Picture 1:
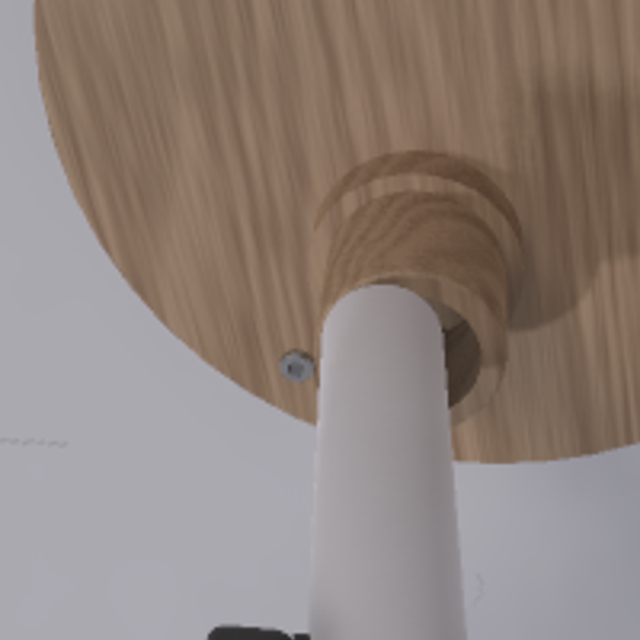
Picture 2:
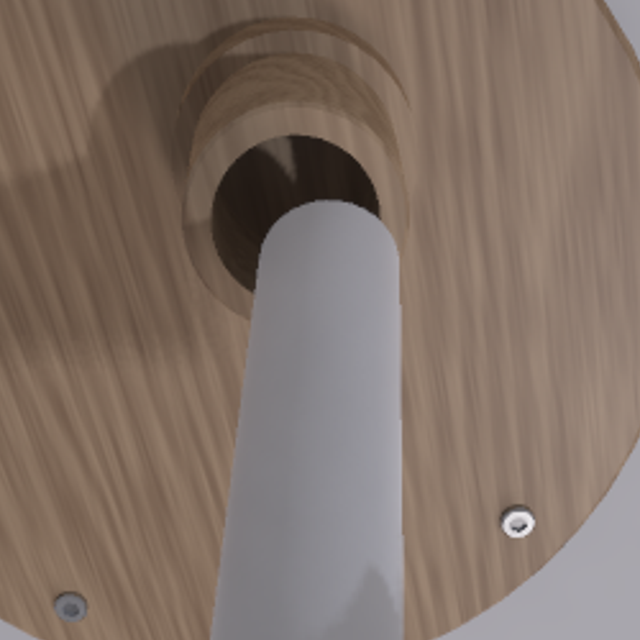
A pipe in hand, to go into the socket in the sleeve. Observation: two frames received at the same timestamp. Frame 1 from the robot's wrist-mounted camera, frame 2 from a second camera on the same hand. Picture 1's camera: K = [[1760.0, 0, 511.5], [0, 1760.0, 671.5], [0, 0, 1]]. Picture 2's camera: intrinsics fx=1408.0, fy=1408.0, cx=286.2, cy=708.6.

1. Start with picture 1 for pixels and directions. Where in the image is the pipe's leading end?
[382, 341]

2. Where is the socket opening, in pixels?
[410, 357]

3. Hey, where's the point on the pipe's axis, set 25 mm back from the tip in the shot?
[384, 455]

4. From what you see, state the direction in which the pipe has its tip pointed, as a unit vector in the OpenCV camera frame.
[-0.07, -0.58, 0.81]

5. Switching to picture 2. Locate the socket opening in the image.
[295, 223]

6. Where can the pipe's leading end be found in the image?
[329, 267]

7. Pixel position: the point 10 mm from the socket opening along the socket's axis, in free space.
[296, 263]

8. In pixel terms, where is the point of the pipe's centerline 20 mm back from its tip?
[321, 391]

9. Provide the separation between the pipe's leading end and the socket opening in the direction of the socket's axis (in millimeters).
2.3

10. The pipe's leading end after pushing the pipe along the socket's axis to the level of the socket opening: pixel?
[328, 258]

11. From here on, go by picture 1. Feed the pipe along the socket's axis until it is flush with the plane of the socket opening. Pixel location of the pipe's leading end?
[383, 329]

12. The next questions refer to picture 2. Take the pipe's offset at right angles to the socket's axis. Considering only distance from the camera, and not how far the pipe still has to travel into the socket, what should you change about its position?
Move it closer to the camera

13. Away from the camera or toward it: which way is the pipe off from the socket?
away

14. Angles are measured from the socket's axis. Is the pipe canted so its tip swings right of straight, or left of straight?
Right

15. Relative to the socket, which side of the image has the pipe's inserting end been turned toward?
Right

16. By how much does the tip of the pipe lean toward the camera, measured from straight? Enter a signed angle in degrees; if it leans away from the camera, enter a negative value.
8°

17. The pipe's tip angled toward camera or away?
toward
